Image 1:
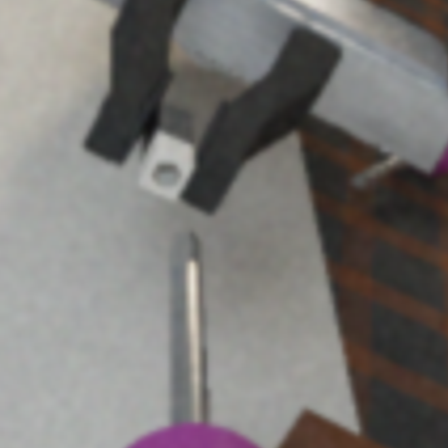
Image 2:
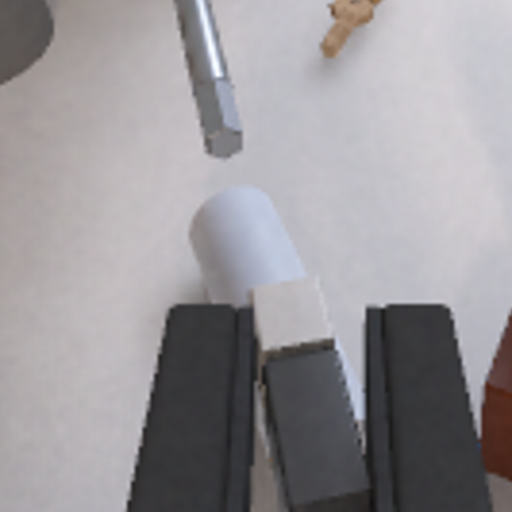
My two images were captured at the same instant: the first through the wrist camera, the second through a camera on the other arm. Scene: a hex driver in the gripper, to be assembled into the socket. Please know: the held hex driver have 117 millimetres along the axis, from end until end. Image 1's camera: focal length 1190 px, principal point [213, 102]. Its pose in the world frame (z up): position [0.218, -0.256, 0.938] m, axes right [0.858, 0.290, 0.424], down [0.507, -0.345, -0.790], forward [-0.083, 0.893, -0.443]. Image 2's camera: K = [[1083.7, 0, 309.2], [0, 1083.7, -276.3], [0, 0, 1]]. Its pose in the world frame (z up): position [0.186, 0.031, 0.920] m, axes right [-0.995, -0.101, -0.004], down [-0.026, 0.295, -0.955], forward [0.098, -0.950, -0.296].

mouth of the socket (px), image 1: [166, 174]
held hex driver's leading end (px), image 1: [184, 241]
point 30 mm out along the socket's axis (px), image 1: [164, 257]
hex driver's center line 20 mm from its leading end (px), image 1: [186, 311]
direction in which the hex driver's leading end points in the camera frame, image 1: [-0.04, -0.44, 0.90]
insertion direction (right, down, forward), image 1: [-0.02, -0.40, 0.91]
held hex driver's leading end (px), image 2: [225, 145]
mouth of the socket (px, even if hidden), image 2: [284, 310]
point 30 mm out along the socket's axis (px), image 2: [243, 115]
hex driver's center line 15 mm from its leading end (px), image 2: [208, 70]
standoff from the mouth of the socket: 24.1 mm
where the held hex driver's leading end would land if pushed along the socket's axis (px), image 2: [255, 308]
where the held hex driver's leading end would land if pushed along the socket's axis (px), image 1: [184, 176]
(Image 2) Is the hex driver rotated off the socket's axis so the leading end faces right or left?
right
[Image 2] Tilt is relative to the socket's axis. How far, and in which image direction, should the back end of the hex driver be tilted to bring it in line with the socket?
2° to the right
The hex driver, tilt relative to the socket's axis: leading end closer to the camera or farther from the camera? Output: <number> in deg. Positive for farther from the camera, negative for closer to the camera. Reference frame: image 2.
-2
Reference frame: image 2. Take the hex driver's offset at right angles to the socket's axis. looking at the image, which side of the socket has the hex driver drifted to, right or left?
left
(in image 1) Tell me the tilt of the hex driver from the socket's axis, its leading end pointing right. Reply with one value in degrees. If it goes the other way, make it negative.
-1
